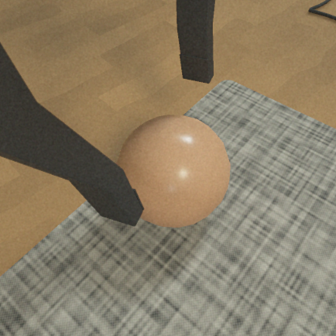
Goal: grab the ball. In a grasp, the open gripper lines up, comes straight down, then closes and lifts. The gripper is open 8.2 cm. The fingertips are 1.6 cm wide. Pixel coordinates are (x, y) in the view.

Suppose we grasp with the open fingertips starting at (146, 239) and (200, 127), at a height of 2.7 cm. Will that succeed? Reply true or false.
true
